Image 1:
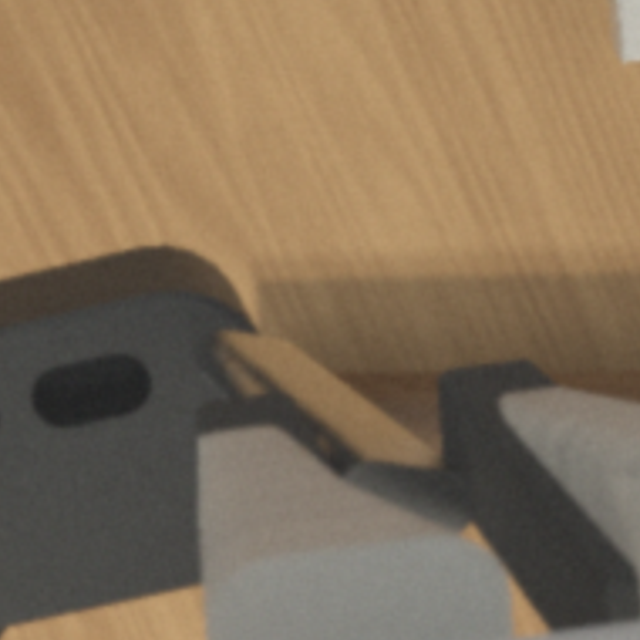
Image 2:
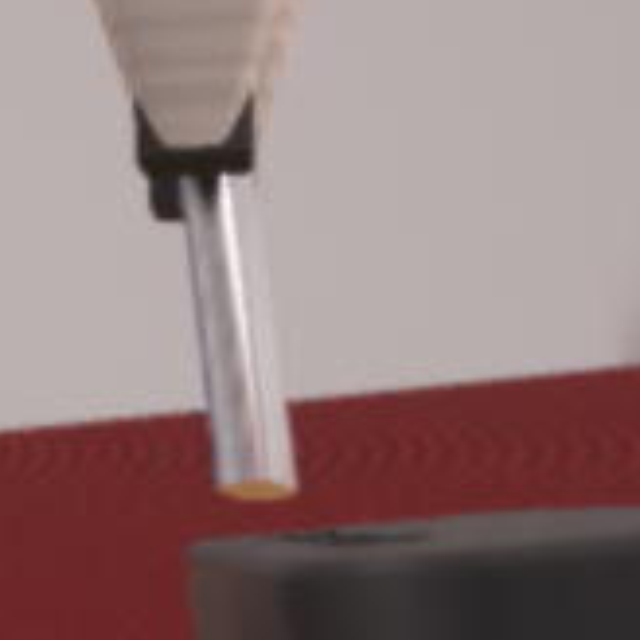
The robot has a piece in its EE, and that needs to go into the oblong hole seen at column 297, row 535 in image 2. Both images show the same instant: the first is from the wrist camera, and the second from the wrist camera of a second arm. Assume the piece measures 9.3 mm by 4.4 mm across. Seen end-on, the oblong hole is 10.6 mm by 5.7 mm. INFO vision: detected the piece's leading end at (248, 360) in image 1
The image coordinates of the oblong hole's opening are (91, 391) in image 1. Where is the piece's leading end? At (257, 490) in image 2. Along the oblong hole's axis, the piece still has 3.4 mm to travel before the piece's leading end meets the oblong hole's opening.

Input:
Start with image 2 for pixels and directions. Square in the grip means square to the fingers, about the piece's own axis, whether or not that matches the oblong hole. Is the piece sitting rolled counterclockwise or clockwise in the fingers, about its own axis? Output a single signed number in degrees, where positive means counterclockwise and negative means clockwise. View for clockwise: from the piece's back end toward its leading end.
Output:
-19
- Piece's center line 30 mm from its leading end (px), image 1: (398, 490)

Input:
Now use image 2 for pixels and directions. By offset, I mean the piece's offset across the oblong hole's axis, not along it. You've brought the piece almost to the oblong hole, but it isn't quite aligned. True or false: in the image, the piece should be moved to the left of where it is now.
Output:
False

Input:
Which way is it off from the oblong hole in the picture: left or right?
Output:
Left
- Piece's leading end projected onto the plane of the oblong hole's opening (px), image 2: (263, 535)
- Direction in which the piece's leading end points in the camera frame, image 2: [0.08, 0.95, -0.30]

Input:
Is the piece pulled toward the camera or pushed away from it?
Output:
pushed

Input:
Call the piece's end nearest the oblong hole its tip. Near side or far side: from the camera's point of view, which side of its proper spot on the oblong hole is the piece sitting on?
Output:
Far side

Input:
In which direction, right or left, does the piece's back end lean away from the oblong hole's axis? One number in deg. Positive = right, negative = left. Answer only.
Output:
-1

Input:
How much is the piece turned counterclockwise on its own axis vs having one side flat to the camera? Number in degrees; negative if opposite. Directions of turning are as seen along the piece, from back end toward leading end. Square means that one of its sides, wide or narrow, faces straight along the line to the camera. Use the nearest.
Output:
-18

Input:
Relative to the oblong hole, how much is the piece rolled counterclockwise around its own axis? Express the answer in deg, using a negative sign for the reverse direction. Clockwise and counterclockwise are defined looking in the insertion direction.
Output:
-25

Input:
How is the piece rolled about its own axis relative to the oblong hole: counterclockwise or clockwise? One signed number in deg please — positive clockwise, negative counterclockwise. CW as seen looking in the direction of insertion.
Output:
25
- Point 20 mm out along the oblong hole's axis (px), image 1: (102, 482)
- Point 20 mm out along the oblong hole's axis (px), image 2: (263, 245)

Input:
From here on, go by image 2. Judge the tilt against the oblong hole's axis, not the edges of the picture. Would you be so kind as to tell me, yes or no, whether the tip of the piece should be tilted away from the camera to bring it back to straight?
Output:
Yes

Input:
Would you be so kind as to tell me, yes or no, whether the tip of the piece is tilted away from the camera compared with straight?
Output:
No
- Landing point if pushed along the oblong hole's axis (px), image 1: (243, 348)
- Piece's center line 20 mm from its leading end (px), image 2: (225, 243)
